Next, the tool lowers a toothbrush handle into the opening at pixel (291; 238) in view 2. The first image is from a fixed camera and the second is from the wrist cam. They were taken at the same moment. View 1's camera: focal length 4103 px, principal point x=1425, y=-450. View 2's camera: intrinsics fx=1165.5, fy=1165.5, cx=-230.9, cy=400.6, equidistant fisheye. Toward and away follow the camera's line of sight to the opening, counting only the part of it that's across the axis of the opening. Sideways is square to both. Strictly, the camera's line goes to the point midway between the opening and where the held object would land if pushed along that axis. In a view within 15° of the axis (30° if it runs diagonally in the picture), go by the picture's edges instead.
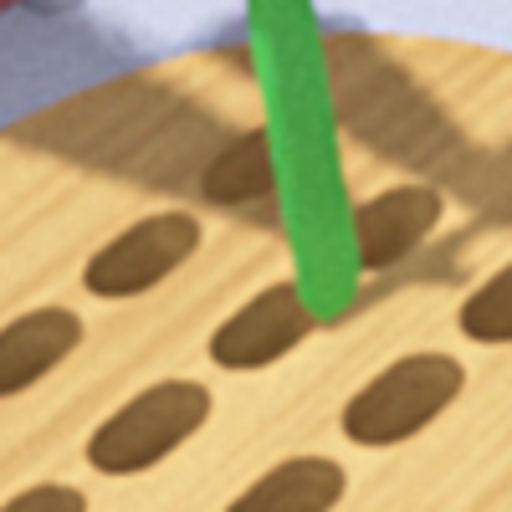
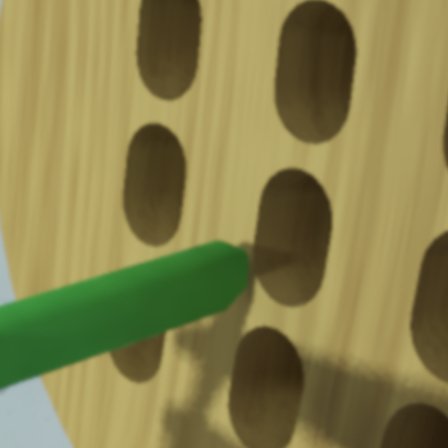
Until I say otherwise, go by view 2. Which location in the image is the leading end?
x=240, y=268
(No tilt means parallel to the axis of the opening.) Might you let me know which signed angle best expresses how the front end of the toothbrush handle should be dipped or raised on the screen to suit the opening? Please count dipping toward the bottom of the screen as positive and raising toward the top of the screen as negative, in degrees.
+6°
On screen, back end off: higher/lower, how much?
Lower, 6°
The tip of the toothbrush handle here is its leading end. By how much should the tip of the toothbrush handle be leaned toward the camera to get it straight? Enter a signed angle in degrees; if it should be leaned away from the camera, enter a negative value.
-3°
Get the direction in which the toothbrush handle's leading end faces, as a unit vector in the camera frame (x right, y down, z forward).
[0.90, -0.28, 0.34]
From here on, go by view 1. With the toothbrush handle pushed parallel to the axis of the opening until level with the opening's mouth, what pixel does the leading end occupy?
x=336, y=314
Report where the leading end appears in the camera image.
x=334, y=307
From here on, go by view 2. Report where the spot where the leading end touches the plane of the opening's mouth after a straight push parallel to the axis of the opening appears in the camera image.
x=247, y=267
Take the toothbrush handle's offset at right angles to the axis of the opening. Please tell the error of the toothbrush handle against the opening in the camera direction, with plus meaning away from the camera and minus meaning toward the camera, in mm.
+8.2 mm
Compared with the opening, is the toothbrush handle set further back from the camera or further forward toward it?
Further back
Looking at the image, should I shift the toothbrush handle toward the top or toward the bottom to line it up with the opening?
Shift it toward the top of the image.
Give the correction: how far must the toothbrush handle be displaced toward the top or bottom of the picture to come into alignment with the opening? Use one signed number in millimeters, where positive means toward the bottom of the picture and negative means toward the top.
-2.8 mm
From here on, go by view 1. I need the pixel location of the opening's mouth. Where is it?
x=270, y=325
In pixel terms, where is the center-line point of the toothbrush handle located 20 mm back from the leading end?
x=312, y=186
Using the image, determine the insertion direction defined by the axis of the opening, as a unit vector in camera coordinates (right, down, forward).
[0.08, 0.81, 0.58]
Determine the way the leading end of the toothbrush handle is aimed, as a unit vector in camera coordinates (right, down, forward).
[0.01, 0.87, 0.49]
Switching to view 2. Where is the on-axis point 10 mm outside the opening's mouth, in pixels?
x=238, y=245
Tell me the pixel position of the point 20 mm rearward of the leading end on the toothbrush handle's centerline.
x=125, y=306
